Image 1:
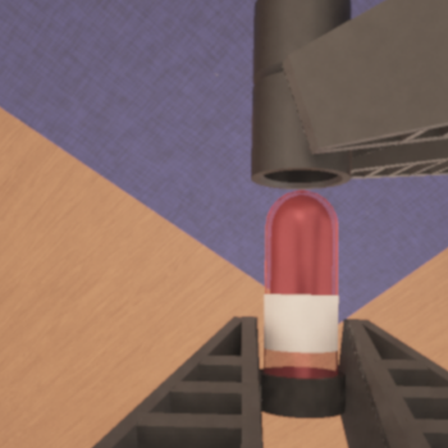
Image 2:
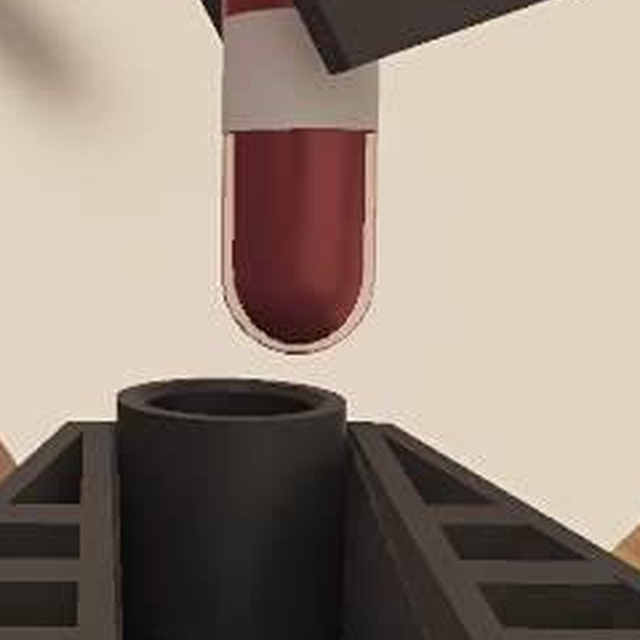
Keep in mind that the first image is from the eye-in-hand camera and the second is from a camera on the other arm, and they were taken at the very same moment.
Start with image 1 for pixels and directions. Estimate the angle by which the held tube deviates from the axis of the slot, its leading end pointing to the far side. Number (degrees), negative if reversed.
-0.1
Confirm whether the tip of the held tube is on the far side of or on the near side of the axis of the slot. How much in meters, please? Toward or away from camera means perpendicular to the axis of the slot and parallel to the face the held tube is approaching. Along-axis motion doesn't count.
0.0062 m to the near side
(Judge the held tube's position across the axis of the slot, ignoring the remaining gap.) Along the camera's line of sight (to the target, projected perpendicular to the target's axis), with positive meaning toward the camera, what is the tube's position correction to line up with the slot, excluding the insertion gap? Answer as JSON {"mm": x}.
{"mm": -6.2}
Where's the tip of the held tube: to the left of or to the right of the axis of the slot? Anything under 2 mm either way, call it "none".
none
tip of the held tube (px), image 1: (301, 191)
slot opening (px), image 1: (300, 179)
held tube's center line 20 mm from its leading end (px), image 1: (300, 298)
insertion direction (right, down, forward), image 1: [0.02, -1.00, 0.10]
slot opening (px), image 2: (229, 396)
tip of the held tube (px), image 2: (296, 352)
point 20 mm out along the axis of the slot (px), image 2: (231, 166)
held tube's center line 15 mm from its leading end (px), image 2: (298, 182)
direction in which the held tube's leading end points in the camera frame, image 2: [0.00, 1.00, 0.07]
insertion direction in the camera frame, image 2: [0.00, 1.00, 0.07]
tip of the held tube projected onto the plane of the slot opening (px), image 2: (295, 393)
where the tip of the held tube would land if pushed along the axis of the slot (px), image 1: (302, 172)
